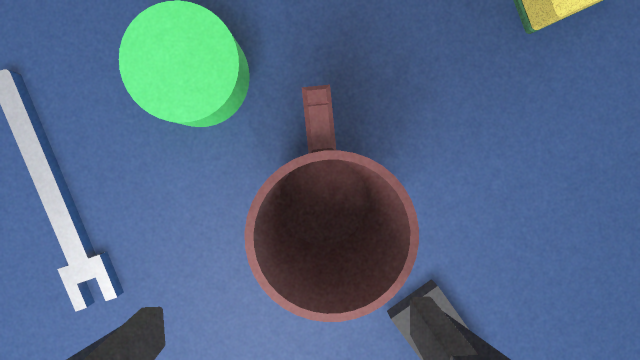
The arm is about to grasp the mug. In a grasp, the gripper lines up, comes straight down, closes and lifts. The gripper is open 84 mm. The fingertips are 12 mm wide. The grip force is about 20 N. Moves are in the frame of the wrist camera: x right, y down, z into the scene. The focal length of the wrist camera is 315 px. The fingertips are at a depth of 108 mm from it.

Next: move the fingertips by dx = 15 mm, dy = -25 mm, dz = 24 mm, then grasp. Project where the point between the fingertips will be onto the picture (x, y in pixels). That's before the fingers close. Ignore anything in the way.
(329, 236)

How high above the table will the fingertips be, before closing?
94 mm

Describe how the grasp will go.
It's held firmly, and lifts cleanly.
